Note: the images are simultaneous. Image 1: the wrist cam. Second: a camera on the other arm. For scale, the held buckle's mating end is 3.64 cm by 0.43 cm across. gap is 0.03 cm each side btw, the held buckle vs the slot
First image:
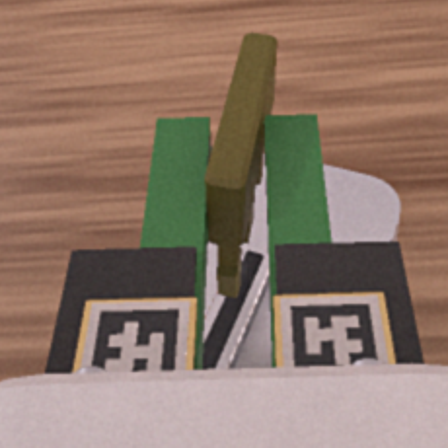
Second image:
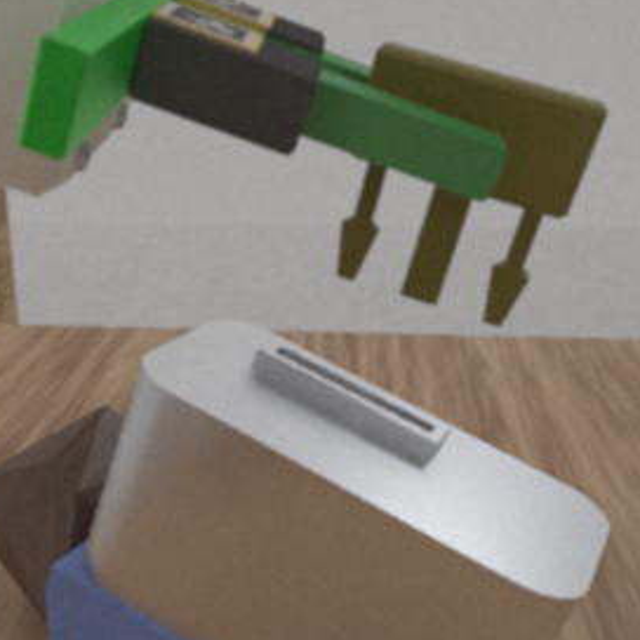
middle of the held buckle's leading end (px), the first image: [241, 229]
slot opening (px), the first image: [228, 312]
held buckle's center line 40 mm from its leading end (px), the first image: [244, 105]
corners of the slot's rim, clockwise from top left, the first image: [247, 249], [265, 254], [207, 387], [186, 379]
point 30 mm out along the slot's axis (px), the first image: [223, 224]
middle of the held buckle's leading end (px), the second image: [418, 298]
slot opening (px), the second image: [354, 388]
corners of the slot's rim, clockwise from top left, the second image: [272, 351], [282, 345], [437, 426], [430, 434]
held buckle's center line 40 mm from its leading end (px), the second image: [489, 84]
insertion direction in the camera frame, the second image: [-0.31, 0.80, 0.52]
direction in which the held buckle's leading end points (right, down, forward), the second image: [-0.20, 0.80, 0.56]
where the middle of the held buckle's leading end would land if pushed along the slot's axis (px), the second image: [372, 402]
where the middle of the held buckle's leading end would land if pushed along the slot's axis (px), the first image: [244, 298]
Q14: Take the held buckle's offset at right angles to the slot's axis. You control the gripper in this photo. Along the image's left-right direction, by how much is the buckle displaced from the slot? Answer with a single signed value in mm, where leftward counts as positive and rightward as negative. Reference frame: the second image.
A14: -4.5 mm
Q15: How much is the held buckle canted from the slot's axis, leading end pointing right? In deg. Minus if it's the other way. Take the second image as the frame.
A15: 6
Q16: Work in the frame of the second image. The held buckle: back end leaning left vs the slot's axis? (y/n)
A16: yes
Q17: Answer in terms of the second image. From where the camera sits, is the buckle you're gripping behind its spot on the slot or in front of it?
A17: In front
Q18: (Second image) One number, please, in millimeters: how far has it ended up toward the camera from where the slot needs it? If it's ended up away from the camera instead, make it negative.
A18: +3.0 mm
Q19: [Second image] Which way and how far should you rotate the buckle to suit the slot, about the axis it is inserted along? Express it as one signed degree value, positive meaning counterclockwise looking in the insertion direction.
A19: -11°
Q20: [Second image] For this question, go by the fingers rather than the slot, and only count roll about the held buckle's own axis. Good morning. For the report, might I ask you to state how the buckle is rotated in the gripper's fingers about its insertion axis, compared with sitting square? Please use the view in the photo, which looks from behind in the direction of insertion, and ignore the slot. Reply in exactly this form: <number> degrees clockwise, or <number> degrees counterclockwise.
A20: 11 degrees clockwise
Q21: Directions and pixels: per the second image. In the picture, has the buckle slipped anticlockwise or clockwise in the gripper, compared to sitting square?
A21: clockwise
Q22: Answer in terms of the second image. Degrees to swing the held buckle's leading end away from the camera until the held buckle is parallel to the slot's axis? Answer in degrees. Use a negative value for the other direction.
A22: -3
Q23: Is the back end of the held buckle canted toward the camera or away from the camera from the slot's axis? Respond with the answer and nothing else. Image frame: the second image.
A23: toward
